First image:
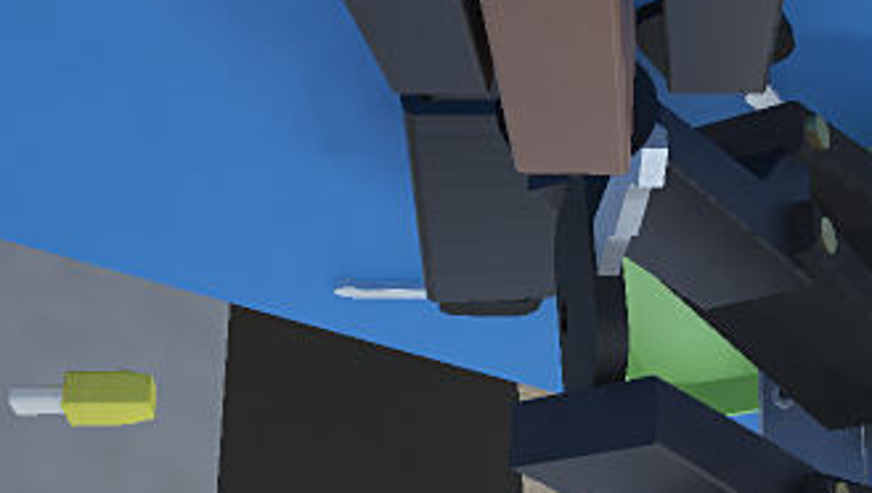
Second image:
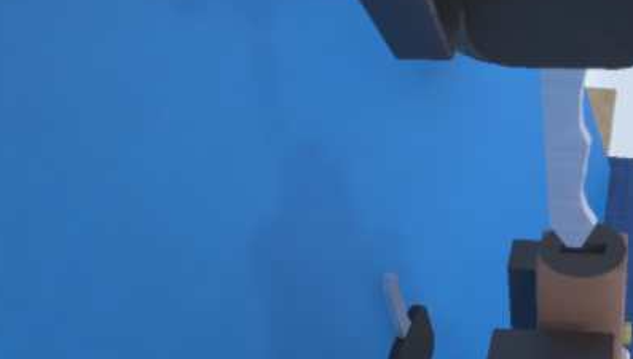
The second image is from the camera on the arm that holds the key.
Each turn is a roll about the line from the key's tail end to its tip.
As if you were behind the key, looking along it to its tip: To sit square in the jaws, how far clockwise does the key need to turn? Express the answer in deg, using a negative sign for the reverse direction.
-7
